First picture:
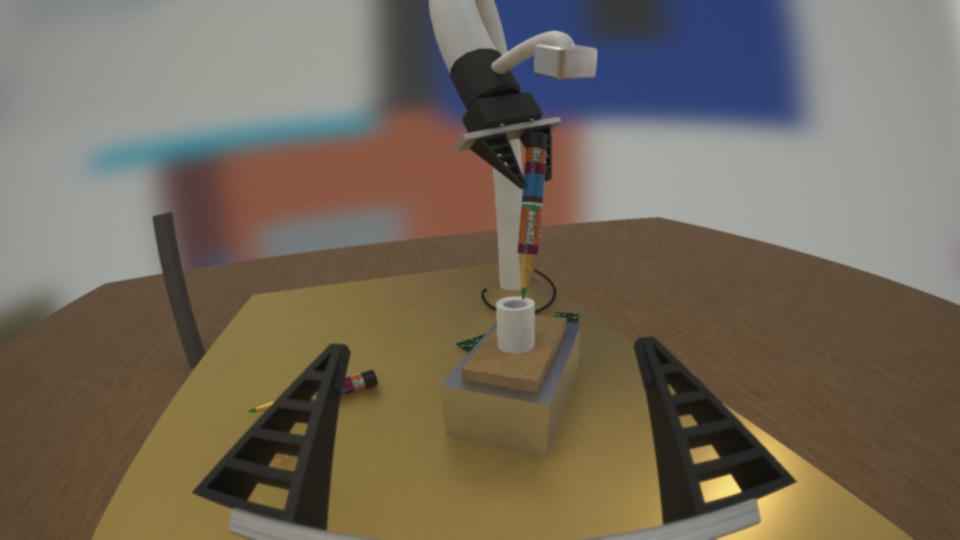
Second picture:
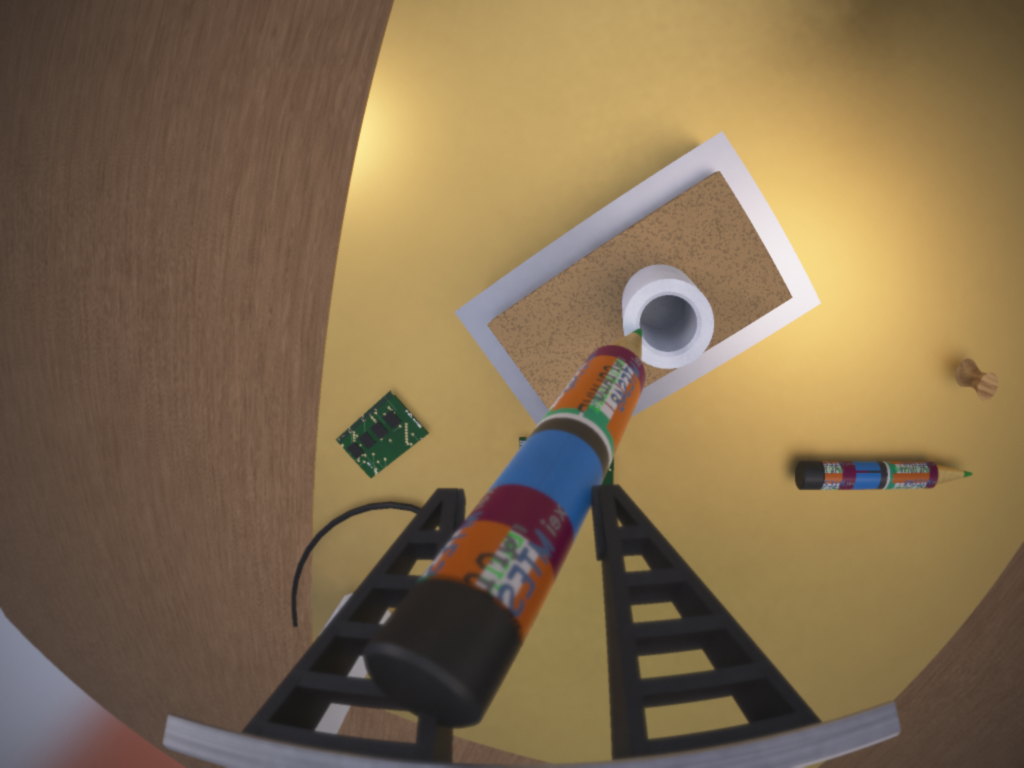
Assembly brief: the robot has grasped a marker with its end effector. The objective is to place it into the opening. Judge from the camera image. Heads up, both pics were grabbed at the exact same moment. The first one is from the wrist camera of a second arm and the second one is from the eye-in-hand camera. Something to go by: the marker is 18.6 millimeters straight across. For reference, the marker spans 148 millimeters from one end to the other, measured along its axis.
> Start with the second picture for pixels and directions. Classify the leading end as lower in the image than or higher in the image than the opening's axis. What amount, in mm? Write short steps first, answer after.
Leading end at (639, 330), opening at (668, 324)
Gap along the axis ≈ 0.4 mm
Pushed straight in, it lands at (639, 330)
Its miss has a component of 7.9 px down in the image
Scale that way ≈ 2.69 px/mm
Offset = 7.9 / 2.69 = 2.9 mm
Answer: 2.9 mm lower

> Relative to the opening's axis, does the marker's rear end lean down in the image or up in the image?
Down

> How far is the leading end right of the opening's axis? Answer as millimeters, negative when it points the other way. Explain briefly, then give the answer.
Leading end at (639, 330), opening at (668, 324)
Gap along the axis ≈ 0.4 mm
Pushed straight in, it lands at (639, 330)
Its miss has a component of 29.2 px left
Scale that way ≈ 2.73 px/mm
Offset = 29.2 / 2.73 = 10.7 mm
Answer: -10.7
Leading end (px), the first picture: (523, 299)
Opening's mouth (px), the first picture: (515, 303)
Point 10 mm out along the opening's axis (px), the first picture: (515, 292)
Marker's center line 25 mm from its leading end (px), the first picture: (525, 271)
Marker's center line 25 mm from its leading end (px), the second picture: (625, 355)
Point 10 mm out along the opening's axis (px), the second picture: (671, 331)
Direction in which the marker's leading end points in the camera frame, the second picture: [0.39, -0.41, 0.82]
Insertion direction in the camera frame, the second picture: [0.19, -0.35, 0.92]
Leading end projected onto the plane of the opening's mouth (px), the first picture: (523, 299)

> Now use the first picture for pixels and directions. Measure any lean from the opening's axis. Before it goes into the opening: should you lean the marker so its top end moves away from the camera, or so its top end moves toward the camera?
toward

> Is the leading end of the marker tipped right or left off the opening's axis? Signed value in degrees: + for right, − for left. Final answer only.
-7

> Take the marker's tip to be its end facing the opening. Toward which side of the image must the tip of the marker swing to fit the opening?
Right

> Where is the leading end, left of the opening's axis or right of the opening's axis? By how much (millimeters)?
6.9 mm right

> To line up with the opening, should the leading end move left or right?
Left
